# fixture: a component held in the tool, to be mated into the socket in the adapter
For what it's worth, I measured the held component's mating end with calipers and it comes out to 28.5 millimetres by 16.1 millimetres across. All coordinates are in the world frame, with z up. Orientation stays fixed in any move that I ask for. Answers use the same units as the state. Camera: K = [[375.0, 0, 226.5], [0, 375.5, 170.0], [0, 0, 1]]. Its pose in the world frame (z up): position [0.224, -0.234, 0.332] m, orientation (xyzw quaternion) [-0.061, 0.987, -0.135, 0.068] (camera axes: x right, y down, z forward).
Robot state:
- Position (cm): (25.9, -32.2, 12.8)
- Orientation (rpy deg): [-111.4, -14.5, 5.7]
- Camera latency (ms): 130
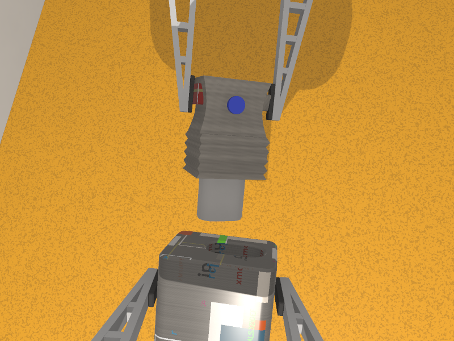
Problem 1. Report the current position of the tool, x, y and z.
(25.9, -32.2, 12.8)
